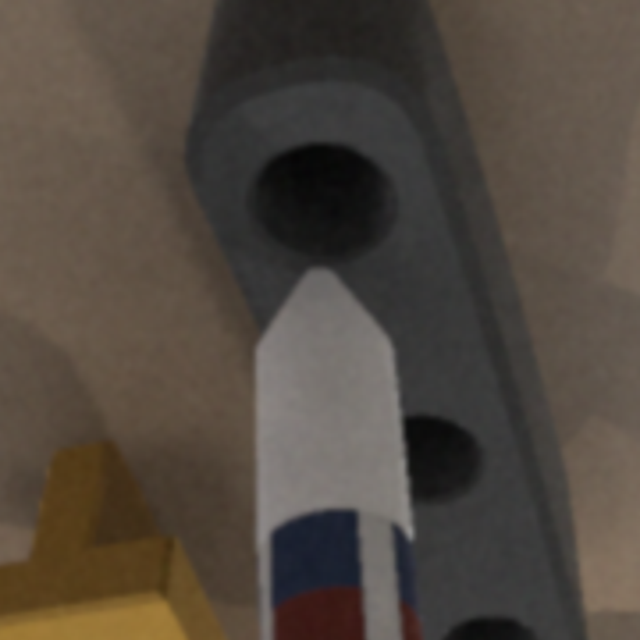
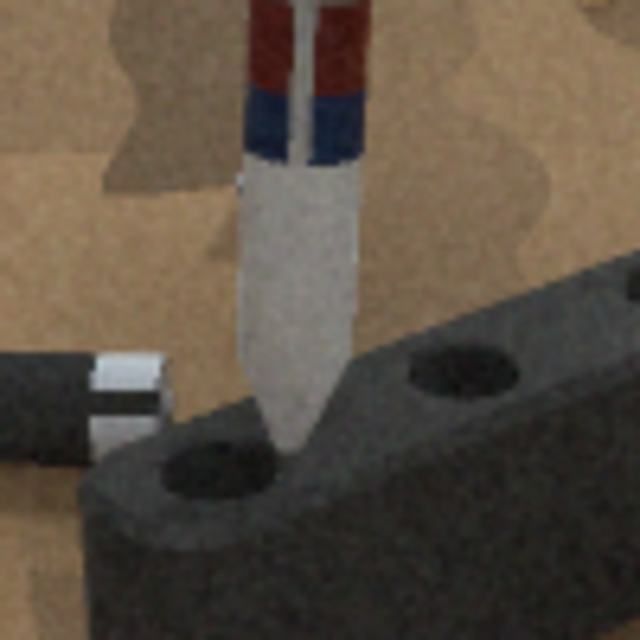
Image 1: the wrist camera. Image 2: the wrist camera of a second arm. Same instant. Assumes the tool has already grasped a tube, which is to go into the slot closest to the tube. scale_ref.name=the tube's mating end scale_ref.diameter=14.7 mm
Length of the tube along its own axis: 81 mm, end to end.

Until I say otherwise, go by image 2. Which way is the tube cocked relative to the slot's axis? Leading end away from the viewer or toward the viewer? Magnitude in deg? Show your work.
If it were straight, the tube would be seen about 60° from end-on
It's seen about 65° from end-on
Its back end leans 65 - 60 = 5° away from the viewer, so its leading end points toward the viewer
=> 5° toward
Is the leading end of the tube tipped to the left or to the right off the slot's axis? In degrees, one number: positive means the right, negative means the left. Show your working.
Leading end at (288, 445)
50 mm back along its center line: (307, 70)
If it were straight, that would be at (281, 82)
The difference has a component of 26.4 px to the right
At about 8.33 px/mm, that's 26.4 / 8.33 = 3.2 mm
Its back end leans asin(3.2 / 50) = 4° that way, so its leading end points to the left
=> -4
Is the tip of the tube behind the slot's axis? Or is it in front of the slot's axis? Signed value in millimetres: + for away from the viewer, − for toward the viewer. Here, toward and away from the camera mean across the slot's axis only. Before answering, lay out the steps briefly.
Image 2: leading end at (288, 445), slot at (217, 466)
Image 1: leading end at (319, 280), slot at (322, 204)
Let g be the gap along the axis, d the offset away from image 2's camera, and s the offset to the right in image 2
s ≈ 9.1 mm
In image 2 it looks 2.4 mm out along the axis: 0.86 g + 0.5 d - 0.01 s = 2.4
In image 1 it looks 0.1 mm across the axis (right is positive): 0.96 d - 0.26 s = 0.1
Solving: g = 1.4 mm, d = 2.6 mm
=> +2.6
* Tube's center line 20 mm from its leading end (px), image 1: (327, 404)
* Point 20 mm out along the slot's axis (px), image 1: (317, 311)
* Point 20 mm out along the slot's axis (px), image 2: (212, 327)
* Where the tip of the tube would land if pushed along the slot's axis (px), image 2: (289, 454)
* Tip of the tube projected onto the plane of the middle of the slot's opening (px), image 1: (319, 273)
